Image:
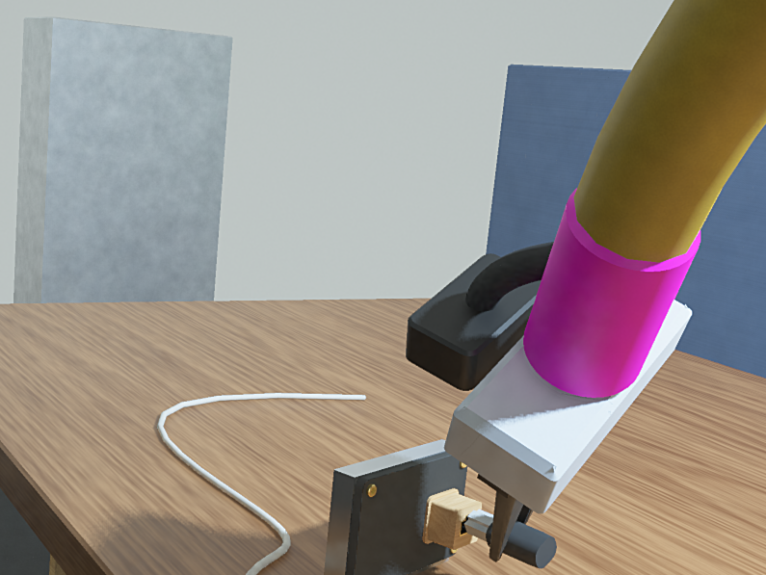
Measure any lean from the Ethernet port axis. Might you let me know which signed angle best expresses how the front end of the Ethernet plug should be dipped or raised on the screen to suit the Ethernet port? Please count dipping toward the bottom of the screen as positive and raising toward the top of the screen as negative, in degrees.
+3°
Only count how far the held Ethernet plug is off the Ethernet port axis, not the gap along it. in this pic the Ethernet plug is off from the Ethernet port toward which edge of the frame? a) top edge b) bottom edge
a
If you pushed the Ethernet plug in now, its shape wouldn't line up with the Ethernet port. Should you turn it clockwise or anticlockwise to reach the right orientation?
Turn it clockwise.
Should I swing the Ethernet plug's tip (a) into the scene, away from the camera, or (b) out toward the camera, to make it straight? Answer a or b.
b
